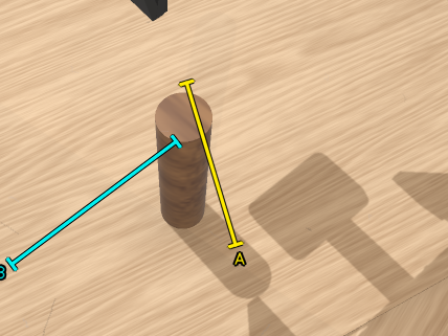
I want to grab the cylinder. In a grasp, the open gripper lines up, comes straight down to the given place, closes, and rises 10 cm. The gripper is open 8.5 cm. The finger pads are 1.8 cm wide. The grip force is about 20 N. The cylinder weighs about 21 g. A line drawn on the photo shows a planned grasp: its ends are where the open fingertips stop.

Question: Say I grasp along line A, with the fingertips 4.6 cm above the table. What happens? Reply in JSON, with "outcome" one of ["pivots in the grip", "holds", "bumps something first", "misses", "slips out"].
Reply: {"outcome": "holds"}
